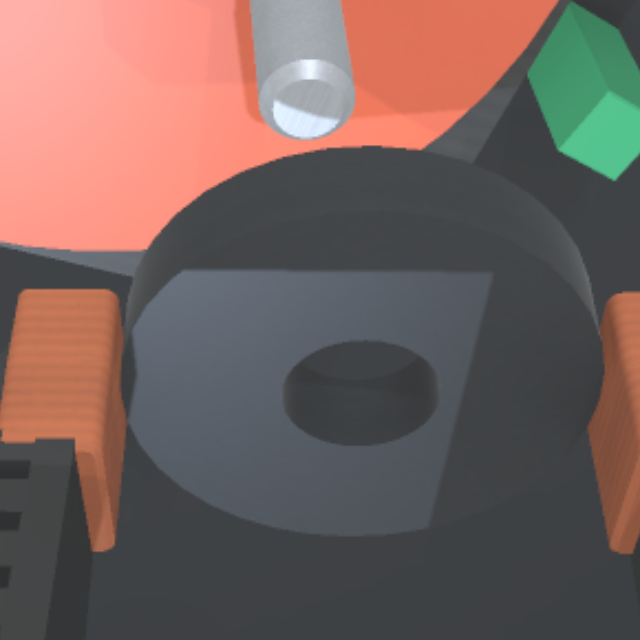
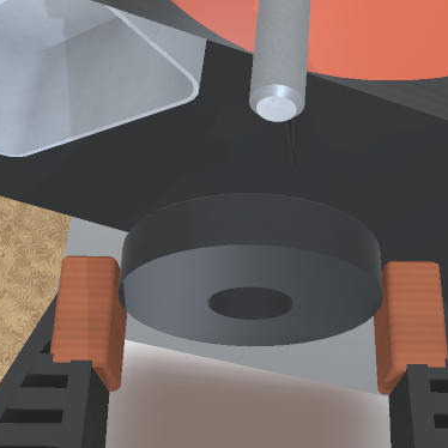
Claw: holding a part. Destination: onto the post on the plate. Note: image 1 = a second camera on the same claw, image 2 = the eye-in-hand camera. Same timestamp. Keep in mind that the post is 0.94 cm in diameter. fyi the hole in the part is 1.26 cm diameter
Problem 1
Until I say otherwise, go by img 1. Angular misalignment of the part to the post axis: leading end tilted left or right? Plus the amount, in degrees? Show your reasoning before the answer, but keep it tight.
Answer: Leading end at (357, 328)
10 mm back along its center line: (362, 420)
If it were straight, that would be at (370, 419)
The difference has a component of 8.2 px left
At about 12.81 px/mm, that's 8.2 / 12.81 = 0.6 mm
Its back end leans asin(0.6 / 10) = 3° that way, so its leading end points right
So: Right, 3°
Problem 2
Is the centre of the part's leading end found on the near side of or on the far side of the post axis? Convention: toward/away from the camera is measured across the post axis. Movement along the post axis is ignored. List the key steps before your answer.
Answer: Img 1: leading end at (357, 328), post at (308, 109)
Img 2: leading end at (251, 258), post at (276, 109)
Let g be the gap along the axis, d the offset away from img 1's camera, and s the offset to the right in img 1
s ≈ 1.8 mm
In img 1 it looks 18.1 mm out along the axis: 0.6 g + 0.8 d - 0.01 s = 18.1
In img 2 it looks 21.9 mm out along the axis: 0.79 g - 0.6 d + 0.09 s = 21.9
Solving: g = 28.5 mm, d = 1.3 mm
So: Far side
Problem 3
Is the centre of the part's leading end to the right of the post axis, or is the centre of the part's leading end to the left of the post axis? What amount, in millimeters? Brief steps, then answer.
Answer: Leading end at (357, 328), post at (308, 109)
Gap along the axis ≈ 28.5 mm
Pushed straight on, it lands at (328, 117)
Its miss has a component of 18.9 px right
Scale that way ≈ 10.43 px/mm
Offset = 18.9 / 10.43 = 1.8 mm
So: Right, 1.8 mm
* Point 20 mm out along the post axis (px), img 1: (325, 250)
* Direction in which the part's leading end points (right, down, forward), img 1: [0.00, -0.77, 0.64]
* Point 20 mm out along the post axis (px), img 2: (268, 213)
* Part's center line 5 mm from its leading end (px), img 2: (251, 288)
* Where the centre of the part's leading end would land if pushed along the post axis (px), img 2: (264, 104)
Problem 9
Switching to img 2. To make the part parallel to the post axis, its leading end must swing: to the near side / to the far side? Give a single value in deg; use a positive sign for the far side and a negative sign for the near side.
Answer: 0
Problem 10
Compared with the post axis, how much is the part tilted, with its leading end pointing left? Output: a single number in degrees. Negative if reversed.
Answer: +4
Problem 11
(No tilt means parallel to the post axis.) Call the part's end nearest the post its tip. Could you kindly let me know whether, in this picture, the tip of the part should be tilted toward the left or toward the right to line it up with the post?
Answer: The tip should be tilted toward the right.
